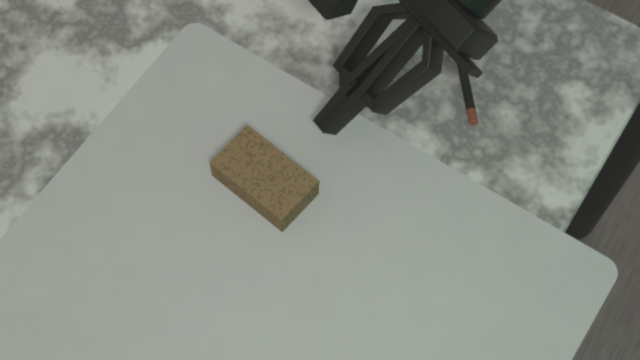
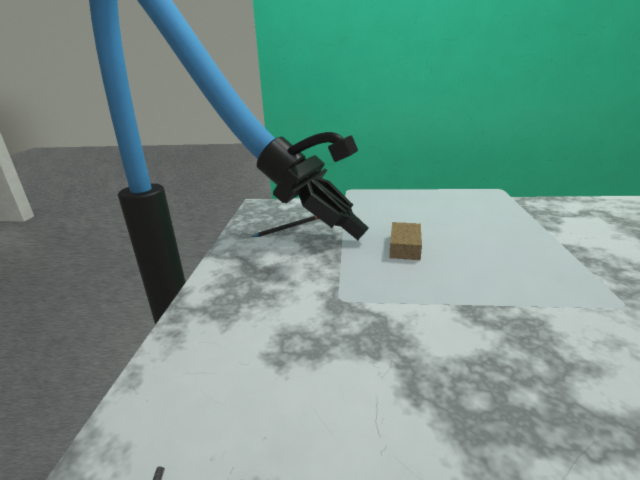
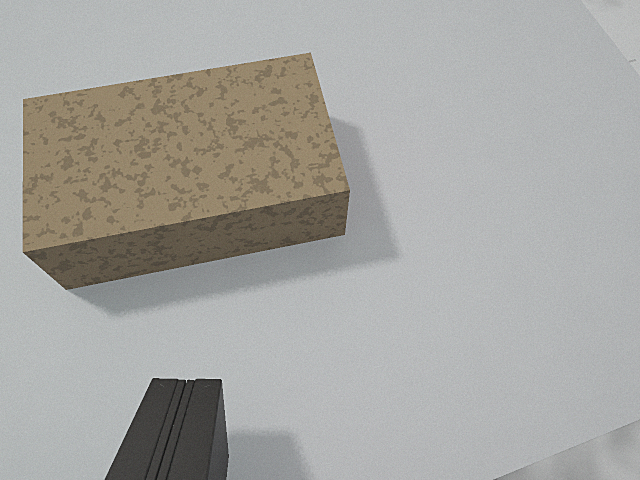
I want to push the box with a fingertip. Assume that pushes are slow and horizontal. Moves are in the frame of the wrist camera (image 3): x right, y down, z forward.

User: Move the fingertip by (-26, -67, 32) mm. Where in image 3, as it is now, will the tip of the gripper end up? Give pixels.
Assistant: (122, 127)

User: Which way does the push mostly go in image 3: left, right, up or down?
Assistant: up

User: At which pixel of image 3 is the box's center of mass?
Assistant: (190, 169)

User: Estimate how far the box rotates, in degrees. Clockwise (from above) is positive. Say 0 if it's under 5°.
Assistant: 48

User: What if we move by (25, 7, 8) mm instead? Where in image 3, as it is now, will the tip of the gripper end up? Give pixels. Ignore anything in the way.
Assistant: (310, 441)

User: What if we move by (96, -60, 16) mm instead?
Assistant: (615, 143)

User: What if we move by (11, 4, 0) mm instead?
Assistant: (243, 436)
